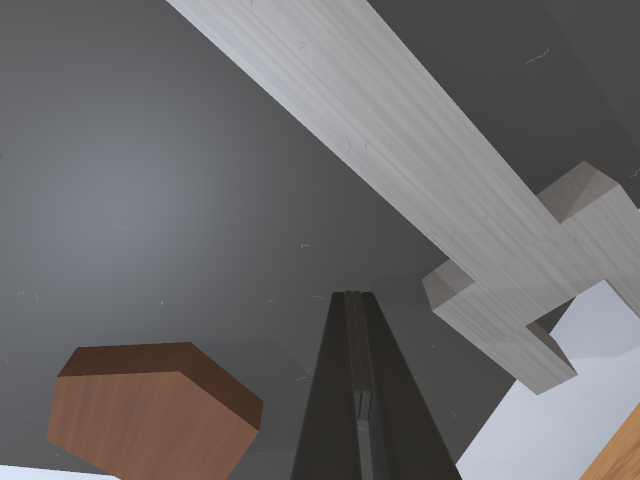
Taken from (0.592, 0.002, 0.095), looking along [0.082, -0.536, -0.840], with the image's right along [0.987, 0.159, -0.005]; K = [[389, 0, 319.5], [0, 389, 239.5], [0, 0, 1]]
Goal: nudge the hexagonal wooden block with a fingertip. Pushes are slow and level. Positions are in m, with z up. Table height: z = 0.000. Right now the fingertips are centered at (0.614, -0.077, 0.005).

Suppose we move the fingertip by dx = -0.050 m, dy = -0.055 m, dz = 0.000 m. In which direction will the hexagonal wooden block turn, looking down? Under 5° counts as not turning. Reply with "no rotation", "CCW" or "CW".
no rotation

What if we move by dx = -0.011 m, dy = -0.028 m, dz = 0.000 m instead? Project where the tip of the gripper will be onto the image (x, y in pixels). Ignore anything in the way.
(305, 359)
